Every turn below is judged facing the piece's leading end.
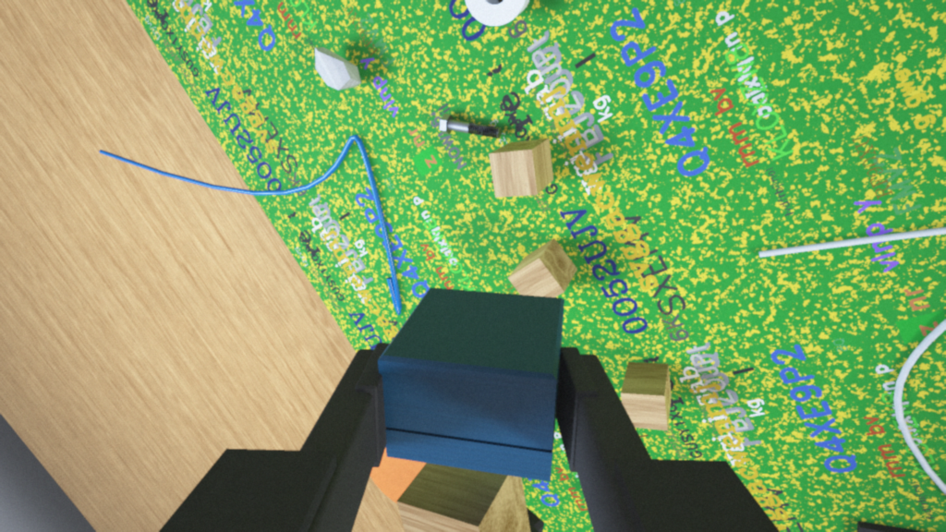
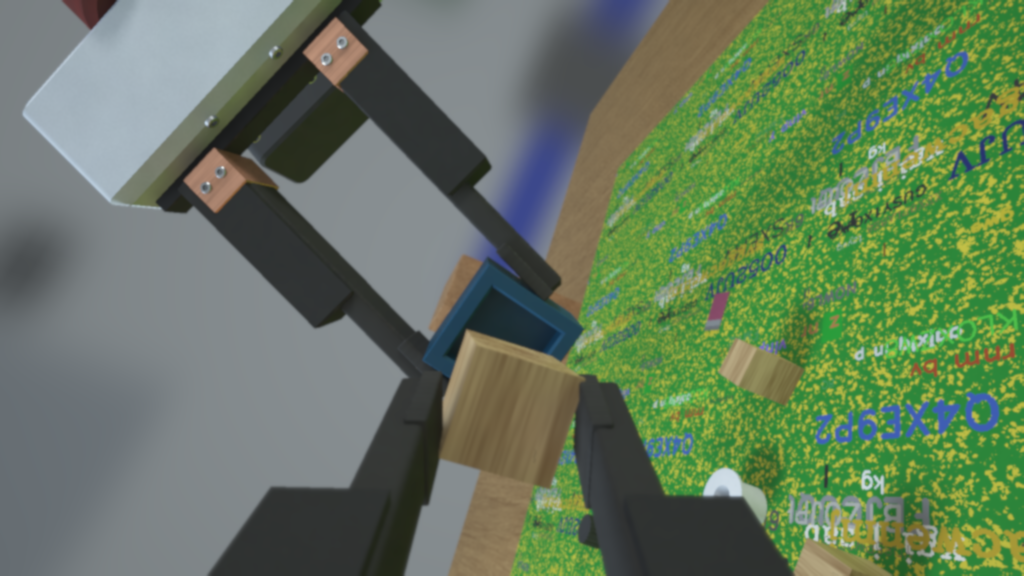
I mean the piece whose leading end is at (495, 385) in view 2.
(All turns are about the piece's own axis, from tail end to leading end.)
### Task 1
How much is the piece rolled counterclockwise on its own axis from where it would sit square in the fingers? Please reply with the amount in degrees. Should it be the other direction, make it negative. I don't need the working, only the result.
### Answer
17
